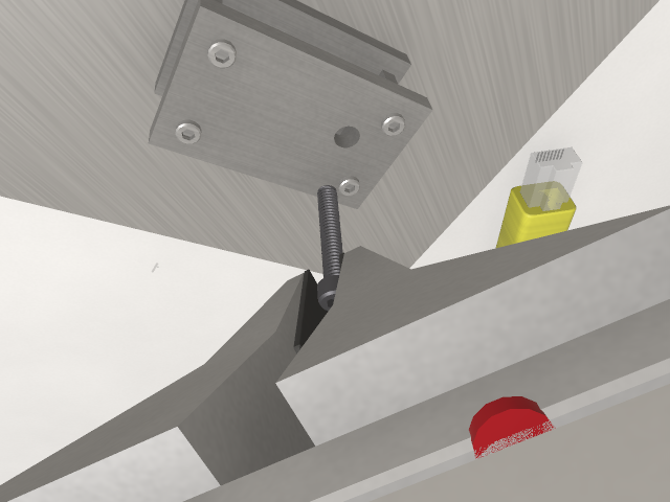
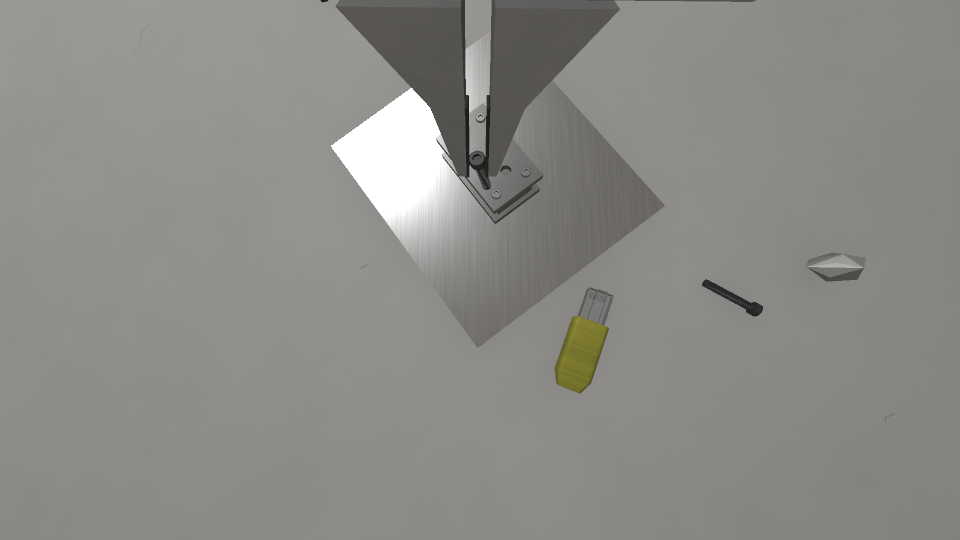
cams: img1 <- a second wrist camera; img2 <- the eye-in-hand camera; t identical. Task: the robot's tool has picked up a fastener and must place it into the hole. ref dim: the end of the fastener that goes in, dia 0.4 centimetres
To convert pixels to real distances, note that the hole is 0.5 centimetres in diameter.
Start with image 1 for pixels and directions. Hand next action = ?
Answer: Swing the fastener's tail end 5 degrees right, pivoting on its leading end. Move the fastener 6.2 mm right and 9.8 mm closer to the camera. Then push it straight in.

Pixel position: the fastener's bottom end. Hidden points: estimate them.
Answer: (327, 191)

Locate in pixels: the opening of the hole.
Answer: (347, 137)

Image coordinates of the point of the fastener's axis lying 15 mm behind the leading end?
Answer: (332, 249)

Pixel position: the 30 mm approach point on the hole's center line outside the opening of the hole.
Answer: (379, 255)

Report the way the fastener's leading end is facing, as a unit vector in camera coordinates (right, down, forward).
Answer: [-0.07, -0.77, 0.64]

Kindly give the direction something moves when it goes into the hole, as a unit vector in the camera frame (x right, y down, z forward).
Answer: [-0.15, -0.74, 0.65]

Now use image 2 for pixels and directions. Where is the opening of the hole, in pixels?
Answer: (505, 170)

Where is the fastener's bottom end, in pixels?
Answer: (486, 186)

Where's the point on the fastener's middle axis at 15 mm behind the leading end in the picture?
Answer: (481, 171)

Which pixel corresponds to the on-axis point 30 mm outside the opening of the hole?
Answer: (505, 135)

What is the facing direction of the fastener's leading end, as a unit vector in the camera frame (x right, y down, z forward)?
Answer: [0.16, 0.16, 0.97]

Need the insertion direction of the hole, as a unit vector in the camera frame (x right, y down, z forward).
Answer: [0.07, 0.15, 0.99]

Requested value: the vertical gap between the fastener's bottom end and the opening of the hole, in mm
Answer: 2.7

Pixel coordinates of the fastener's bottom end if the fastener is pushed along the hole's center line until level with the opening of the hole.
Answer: (487, 188)

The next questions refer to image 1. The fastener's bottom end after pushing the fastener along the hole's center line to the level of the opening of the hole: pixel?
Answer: (325, 182)
